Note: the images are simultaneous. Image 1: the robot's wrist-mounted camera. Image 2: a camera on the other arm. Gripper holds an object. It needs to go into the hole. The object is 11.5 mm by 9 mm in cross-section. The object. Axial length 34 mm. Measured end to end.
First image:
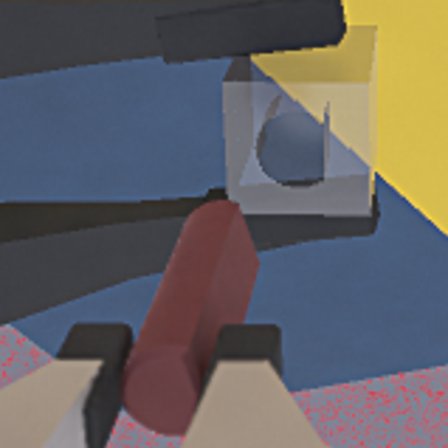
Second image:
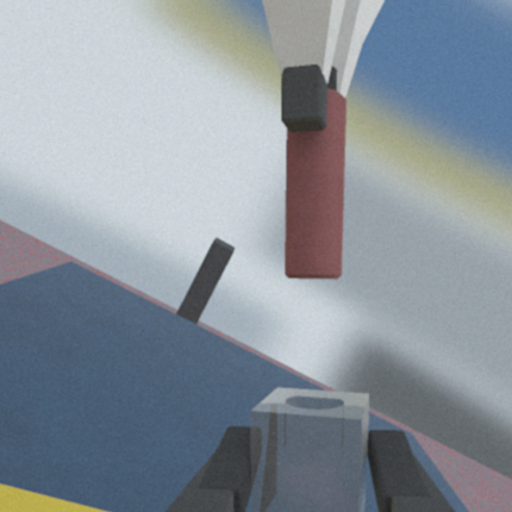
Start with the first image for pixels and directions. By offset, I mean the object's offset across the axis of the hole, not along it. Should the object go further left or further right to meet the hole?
right
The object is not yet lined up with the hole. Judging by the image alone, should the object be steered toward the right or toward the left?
Toward the right
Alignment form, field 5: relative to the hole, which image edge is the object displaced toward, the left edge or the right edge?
Left edge
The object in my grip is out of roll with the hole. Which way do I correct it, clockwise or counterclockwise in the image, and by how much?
Clockwise, by 16°.
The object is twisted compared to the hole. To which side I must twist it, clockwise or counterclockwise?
Clockwise
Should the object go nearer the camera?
Yes
